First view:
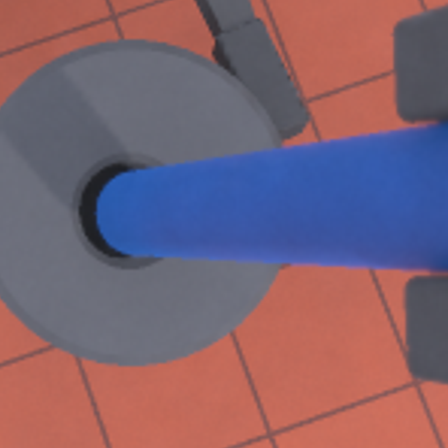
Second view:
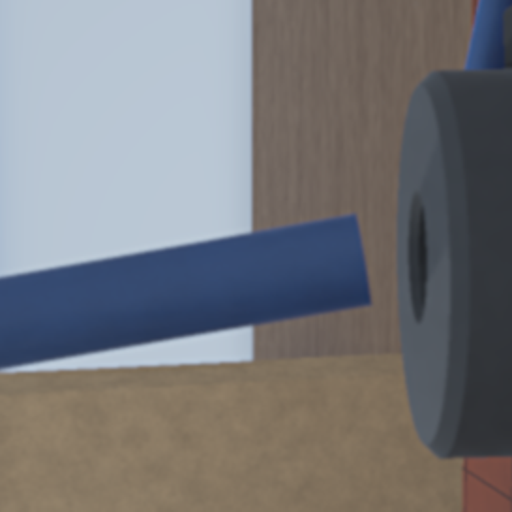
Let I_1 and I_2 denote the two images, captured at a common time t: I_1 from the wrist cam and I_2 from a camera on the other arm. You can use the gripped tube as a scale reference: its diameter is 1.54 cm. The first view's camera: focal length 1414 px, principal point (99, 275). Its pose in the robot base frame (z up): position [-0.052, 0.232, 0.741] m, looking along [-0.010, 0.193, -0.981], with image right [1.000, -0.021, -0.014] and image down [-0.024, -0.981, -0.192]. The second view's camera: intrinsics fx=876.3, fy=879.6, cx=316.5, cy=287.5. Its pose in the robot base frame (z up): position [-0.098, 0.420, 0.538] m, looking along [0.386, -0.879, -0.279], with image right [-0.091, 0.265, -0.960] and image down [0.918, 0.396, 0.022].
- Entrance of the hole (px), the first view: (129, 210)
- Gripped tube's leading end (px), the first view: (137, 213)
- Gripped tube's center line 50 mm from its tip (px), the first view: (230, 208)
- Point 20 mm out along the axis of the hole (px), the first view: (142, 210)
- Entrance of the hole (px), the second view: (417, 257)
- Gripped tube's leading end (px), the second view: (363, 259)
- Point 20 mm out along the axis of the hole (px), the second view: (295, 259)
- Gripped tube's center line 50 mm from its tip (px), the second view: (68, 311)
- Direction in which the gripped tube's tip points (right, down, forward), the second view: [0.98, -0.17, -0.03]
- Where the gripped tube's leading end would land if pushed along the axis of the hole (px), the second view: (416, 258)
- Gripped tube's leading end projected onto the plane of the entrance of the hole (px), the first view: (131, 213)
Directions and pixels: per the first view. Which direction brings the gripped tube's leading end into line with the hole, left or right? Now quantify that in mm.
Left, 0.4 mm
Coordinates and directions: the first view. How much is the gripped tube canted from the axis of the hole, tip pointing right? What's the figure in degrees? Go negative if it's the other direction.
-9.3
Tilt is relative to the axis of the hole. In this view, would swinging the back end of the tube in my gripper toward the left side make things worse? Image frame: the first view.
No
